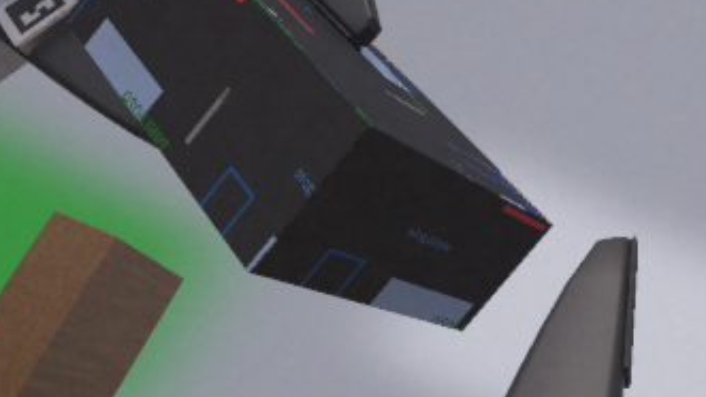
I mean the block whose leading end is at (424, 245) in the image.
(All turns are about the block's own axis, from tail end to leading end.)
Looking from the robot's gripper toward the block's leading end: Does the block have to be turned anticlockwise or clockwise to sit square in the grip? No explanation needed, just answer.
Anticlockwise
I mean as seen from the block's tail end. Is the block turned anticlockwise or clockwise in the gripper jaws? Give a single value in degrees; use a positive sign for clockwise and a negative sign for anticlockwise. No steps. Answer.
16
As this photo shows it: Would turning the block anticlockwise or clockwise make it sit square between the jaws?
Clockwise
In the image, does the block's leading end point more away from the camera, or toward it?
Toward
